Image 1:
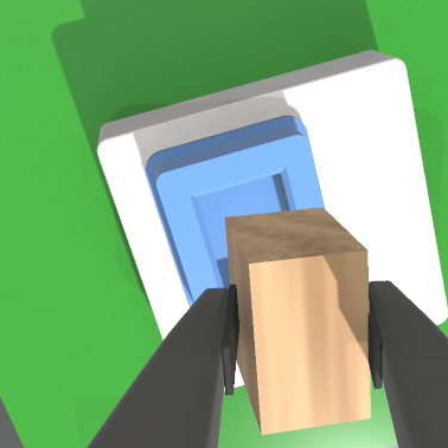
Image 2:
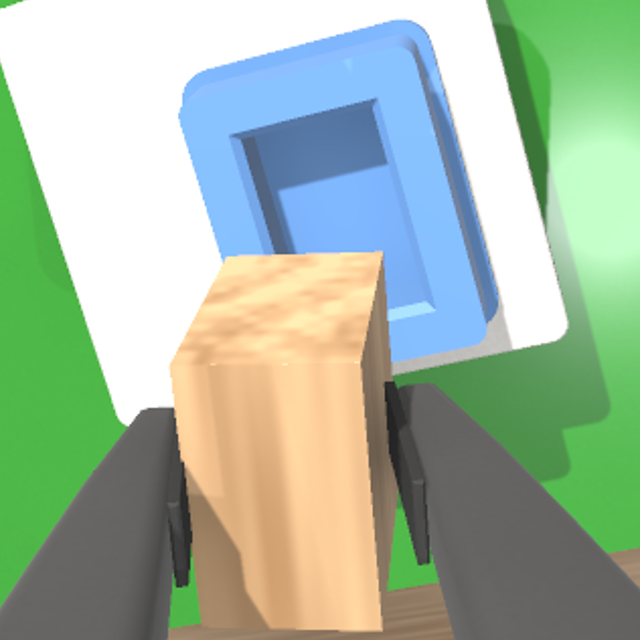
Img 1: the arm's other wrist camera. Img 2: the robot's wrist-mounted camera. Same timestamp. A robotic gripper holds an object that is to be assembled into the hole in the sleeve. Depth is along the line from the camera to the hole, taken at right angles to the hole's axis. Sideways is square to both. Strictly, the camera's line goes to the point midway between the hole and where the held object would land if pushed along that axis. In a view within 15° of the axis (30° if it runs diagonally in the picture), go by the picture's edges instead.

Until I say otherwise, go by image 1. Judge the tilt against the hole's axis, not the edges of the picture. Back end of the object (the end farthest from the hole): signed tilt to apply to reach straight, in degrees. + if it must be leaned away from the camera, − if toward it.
2°
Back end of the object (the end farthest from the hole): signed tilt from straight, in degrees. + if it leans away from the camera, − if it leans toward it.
-2°
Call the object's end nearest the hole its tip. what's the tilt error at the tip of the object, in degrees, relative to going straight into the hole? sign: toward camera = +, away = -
-2°
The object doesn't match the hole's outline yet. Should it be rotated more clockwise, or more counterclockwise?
It should be rotated more counterclockwise.
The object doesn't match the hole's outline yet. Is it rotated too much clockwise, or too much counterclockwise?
It's rotated too much clockwise.
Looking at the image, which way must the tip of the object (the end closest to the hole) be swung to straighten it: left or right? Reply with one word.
right
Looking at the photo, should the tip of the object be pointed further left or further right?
It should be pointed further right.
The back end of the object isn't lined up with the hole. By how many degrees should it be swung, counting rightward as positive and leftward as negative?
-2°
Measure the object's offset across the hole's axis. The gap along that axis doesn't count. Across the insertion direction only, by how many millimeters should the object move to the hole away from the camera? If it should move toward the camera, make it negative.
+5.7 mm
